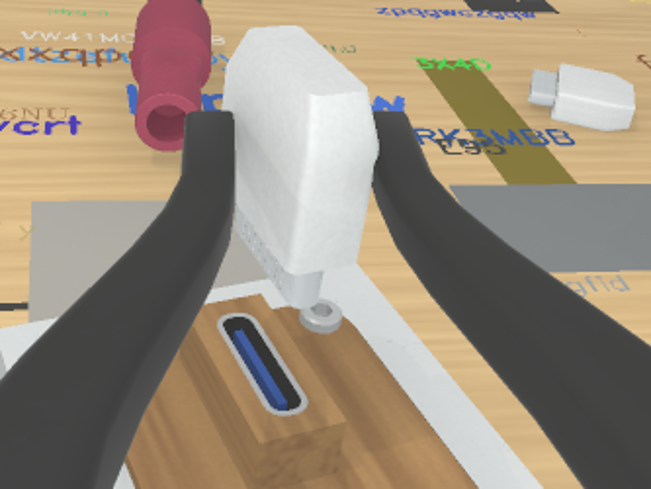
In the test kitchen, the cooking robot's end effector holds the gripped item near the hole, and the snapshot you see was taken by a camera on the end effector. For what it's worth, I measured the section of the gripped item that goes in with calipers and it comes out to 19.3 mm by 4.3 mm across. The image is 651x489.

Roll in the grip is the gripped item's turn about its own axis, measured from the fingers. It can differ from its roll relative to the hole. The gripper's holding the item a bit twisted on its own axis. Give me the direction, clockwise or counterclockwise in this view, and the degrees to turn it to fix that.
Clockwise, 22°
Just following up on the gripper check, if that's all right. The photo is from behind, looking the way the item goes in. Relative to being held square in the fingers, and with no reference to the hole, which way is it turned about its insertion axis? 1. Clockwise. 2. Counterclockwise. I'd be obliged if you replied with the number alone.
2
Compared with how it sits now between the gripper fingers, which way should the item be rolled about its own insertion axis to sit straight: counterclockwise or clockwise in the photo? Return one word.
clockwise
